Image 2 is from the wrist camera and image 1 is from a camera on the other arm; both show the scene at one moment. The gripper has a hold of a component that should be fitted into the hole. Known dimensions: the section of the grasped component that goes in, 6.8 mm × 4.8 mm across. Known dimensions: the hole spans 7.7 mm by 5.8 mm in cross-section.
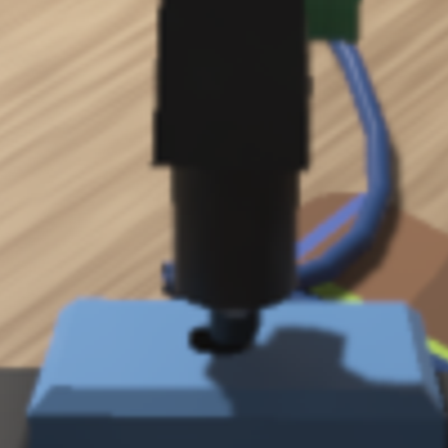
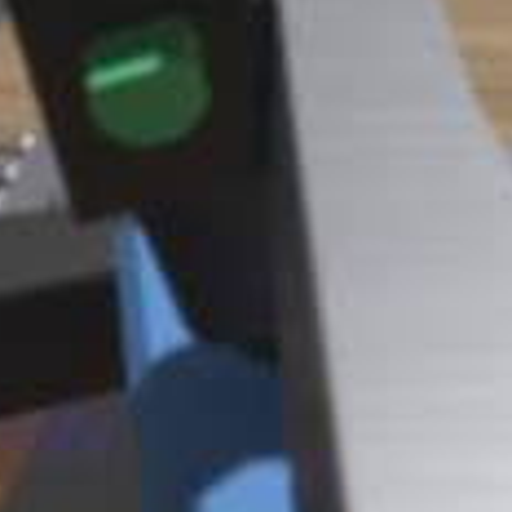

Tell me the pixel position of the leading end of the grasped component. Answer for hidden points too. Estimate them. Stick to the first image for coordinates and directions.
[235, 328]
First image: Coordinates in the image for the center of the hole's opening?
[220, 339]
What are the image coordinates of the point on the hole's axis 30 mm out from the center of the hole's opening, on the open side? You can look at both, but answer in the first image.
[221, 12]
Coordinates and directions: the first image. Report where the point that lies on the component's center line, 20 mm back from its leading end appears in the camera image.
[235, 127]
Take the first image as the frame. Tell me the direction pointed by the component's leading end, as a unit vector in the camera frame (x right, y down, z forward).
[-0.01, 0.82, 0.57]
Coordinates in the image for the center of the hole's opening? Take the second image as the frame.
[303, 334]
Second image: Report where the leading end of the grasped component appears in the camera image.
[277, 334]
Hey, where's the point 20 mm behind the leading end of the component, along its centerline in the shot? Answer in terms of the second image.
[194, 131]
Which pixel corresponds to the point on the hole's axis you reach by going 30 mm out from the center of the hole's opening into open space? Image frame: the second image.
[258, 6]
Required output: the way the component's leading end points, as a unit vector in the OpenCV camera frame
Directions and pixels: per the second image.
[0.32, 0.82, 0.47]
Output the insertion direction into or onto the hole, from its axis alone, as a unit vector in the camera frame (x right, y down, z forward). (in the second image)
[0.14, 0.86, 0.48]
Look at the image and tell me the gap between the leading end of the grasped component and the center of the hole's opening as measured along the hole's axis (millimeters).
2
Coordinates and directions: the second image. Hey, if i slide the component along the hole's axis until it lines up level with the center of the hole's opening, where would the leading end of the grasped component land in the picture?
[280, 352]
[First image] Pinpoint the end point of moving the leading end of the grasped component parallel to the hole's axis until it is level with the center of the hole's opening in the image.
[235, 347]
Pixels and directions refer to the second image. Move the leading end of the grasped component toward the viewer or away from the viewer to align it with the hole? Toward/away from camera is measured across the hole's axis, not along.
away
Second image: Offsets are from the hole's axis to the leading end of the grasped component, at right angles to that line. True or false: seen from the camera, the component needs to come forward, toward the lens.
False
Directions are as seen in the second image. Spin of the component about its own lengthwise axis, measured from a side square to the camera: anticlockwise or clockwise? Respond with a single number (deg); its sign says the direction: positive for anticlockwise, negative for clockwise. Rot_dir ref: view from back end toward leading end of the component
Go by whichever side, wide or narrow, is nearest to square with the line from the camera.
-10.8
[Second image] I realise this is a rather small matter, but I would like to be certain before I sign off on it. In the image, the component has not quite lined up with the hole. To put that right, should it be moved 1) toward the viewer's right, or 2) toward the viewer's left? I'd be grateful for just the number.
1
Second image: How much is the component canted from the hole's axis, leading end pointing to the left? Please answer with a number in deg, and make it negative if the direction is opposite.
-10.6
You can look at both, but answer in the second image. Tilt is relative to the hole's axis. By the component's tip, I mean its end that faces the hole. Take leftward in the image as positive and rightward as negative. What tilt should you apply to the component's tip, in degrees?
10.6°
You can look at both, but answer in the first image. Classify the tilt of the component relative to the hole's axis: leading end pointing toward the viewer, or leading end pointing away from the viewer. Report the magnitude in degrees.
10.6° away
